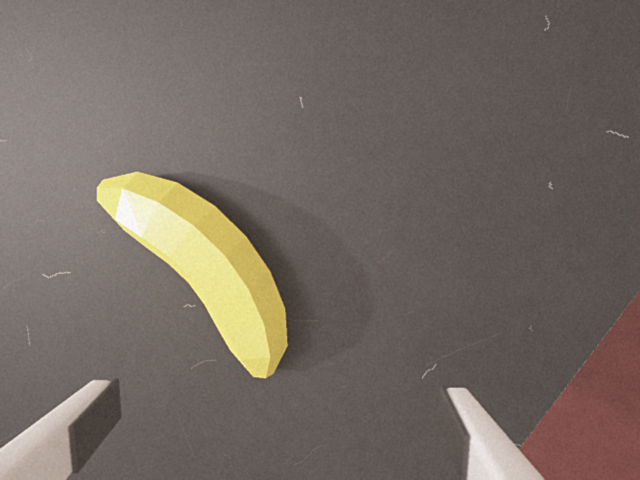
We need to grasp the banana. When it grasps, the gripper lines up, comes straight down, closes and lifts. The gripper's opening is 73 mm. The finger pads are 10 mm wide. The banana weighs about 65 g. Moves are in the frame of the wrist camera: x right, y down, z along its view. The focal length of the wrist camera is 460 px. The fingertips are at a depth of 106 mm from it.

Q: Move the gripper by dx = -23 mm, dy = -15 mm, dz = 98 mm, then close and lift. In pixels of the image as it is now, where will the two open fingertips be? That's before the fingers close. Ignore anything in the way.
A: (165, 287) and (329, 290)

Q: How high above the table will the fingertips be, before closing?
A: 19 mm

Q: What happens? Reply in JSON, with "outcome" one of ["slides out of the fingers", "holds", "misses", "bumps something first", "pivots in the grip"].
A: {"outcome": "slides out of the fingers"}
